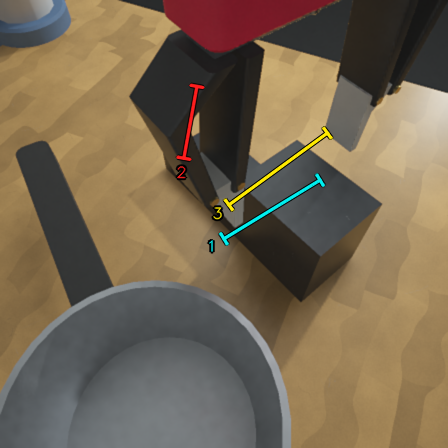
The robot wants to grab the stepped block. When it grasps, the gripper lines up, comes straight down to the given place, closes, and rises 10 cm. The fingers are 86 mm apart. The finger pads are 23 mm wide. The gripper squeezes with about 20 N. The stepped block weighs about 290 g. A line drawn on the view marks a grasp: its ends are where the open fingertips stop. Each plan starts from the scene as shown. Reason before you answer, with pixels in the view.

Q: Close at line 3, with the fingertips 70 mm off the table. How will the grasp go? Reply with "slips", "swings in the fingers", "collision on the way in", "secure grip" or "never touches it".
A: Open fingertips: [228, 204] and [327, 133]
Way in: clear.
Between the pads: nothing. They close 3 mm short of it.
Answer: never touches it

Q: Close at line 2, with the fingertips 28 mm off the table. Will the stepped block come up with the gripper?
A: Open fingertips: [183, 158] and [196, 86]
Way in: clear.
Between the pads: nothing. They close 10 mm short of it.
Answer: No
